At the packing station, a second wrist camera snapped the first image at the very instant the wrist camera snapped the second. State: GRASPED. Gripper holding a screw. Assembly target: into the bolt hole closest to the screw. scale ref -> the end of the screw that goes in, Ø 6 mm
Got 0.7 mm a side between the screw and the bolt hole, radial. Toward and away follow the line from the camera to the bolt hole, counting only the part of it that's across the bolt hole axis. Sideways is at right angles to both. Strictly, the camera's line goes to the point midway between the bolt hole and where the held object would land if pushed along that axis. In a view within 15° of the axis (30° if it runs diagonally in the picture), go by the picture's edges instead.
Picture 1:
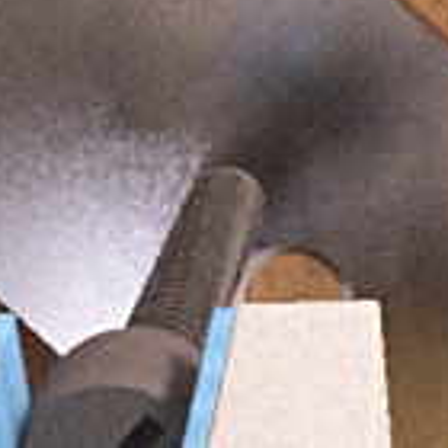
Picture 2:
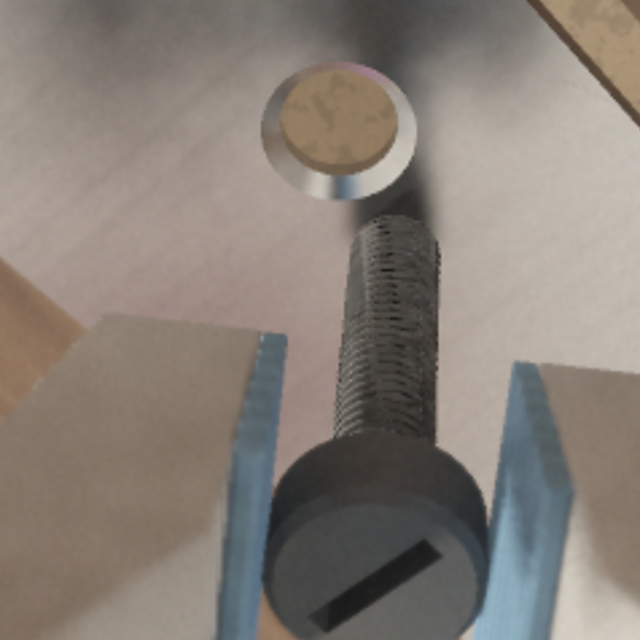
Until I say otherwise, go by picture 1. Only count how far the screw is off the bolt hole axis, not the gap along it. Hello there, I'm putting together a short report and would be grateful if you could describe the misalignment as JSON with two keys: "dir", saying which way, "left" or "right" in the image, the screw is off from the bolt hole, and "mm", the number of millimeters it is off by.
{"dir": "left", "mm": 8.0}
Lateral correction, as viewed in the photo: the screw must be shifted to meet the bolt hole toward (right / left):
Right
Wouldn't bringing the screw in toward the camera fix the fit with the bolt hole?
No
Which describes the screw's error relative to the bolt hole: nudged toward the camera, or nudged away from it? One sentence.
It's nudged toward the camera.
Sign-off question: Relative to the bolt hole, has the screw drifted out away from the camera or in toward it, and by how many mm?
In toward the camera, 4.7 mm
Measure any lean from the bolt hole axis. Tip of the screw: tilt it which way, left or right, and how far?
4.5° to the right
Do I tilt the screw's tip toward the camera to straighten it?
No.
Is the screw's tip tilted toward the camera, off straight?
Yes.
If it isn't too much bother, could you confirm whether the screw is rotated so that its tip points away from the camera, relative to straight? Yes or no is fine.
No
